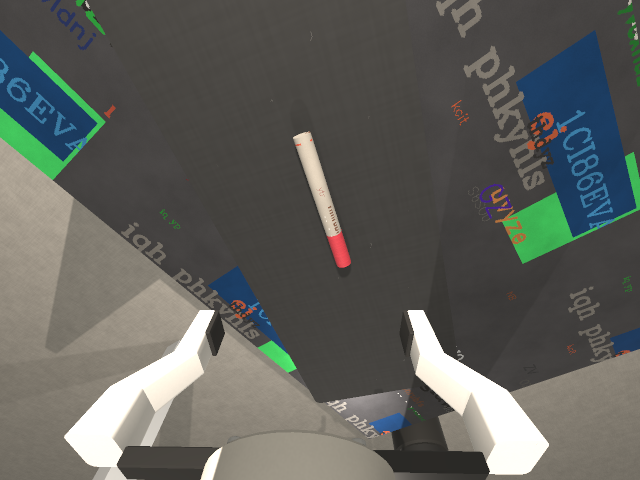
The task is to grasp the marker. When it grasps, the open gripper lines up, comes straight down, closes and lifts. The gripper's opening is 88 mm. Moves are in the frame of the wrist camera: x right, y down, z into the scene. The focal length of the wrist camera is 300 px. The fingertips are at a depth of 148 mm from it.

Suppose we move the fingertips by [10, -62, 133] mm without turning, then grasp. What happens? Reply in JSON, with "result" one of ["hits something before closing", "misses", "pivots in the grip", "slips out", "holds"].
{"result": "misses"}
